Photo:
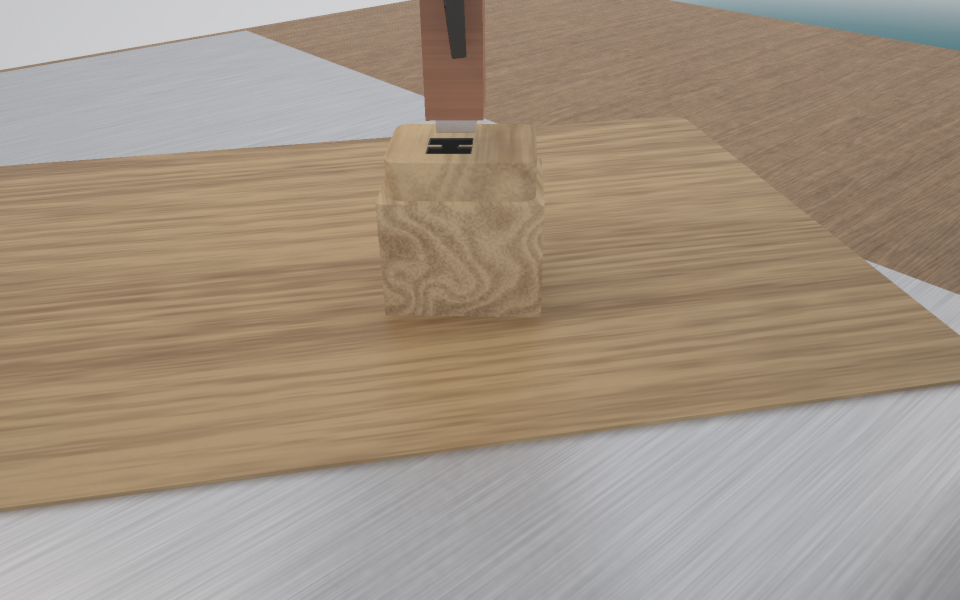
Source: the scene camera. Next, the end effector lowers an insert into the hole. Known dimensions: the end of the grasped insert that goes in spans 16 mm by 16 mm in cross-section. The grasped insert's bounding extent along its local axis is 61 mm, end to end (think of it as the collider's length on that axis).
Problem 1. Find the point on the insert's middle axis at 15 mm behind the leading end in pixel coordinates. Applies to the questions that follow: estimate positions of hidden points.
(456, 90)
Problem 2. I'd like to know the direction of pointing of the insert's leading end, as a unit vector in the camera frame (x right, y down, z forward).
[0.01, 0.85, 0.53]
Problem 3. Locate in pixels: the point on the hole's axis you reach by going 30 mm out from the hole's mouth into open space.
(447, 73)
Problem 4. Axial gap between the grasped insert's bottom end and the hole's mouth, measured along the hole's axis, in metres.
0.0091 m
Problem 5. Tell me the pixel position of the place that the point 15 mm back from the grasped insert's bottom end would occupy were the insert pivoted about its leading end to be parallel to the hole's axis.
(456, 90)
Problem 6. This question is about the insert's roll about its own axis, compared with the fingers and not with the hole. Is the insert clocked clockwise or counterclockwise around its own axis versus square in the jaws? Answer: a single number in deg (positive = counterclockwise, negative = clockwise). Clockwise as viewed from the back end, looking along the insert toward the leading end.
-8
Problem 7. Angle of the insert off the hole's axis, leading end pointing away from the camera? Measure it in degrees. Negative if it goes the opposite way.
0
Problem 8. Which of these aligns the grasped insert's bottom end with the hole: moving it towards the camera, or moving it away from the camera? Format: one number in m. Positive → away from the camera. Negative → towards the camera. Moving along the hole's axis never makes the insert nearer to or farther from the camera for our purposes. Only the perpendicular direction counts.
0.0026
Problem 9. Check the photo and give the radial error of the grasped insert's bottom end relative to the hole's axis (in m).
0.0041
